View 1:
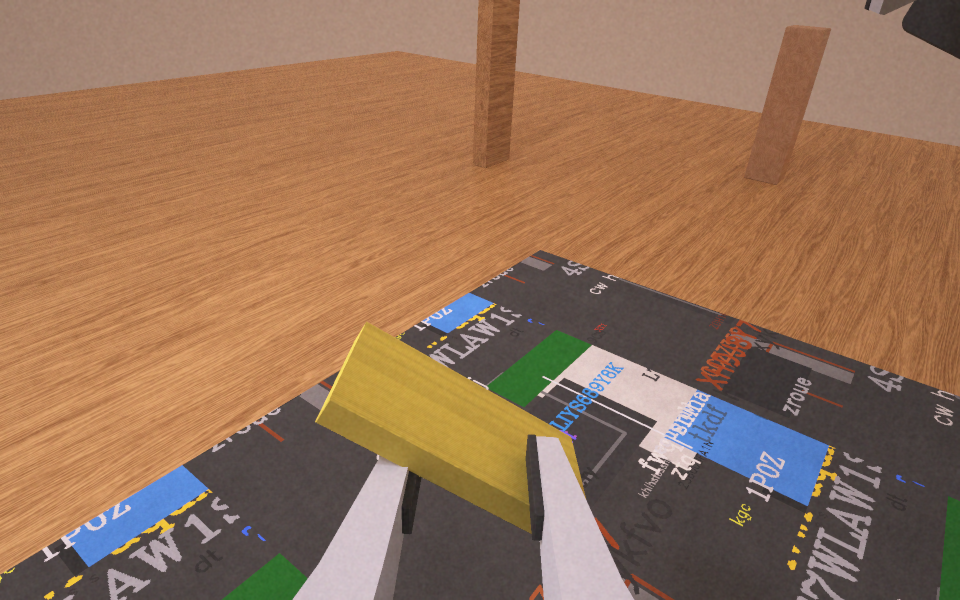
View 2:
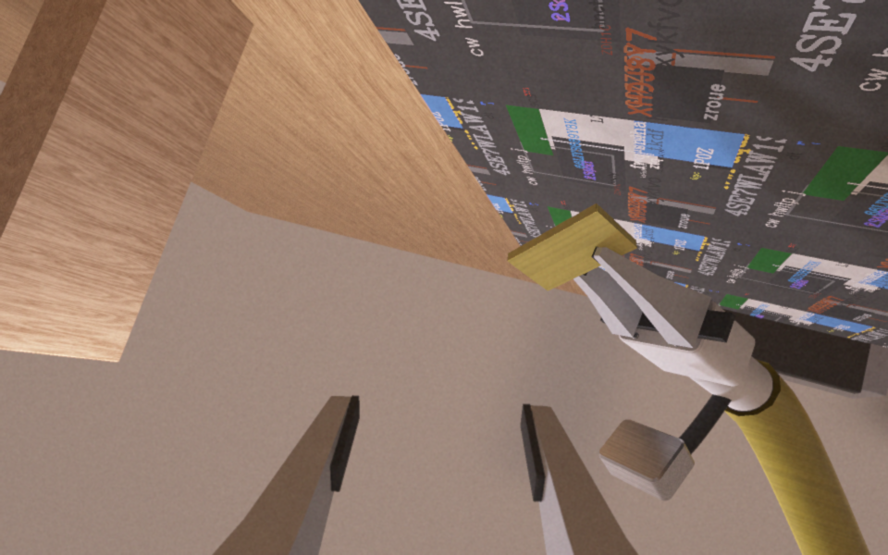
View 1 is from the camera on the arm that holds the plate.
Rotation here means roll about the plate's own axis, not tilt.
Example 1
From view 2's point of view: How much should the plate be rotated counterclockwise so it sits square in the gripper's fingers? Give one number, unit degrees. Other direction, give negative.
-30
